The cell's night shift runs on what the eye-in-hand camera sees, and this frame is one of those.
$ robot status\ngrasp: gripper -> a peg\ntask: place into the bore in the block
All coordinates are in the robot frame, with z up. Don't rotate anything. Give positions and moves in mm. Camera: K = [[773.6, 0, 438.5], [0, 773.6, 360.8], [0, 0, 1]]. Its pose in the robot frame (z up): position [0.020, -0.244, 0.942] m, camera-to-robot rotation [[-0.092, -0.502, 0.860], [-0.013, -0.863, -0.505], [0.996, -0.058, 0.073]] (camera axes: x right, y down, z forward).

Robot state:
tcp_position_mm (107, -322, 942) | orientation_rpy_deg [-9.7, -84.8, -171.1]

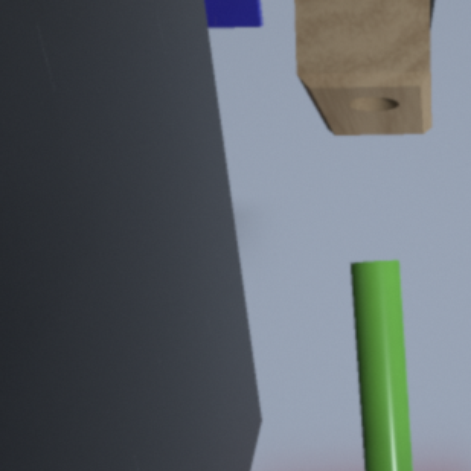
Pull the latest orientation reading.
[-9.7, -84.8, -171.1]
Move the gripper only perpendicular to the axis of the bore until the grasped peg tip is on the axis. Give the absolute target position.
(110, -323, 942)
